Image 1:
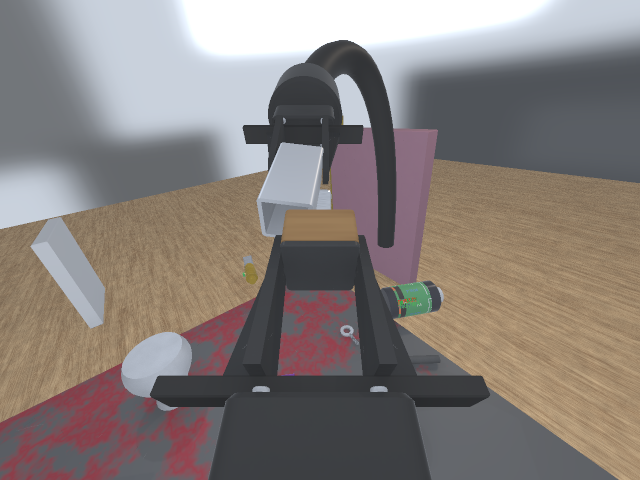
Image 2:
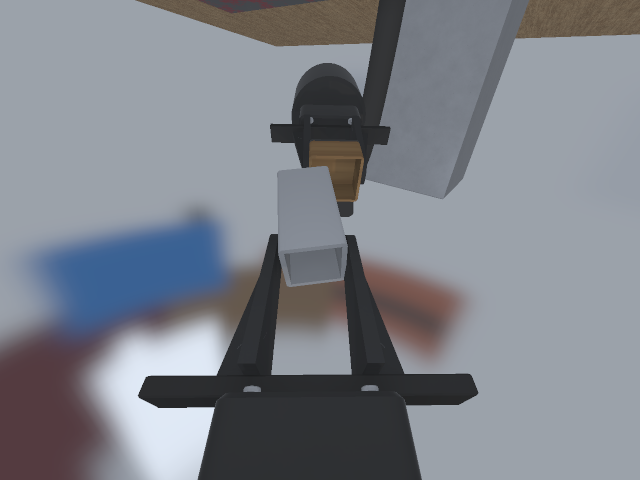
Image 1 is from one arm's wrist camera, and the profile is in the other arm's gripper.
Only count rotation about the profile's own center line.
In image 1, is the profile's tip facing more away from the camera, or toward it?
Toward

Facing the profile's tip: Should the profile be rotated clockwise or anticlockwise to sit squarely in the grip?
Anticlockwise
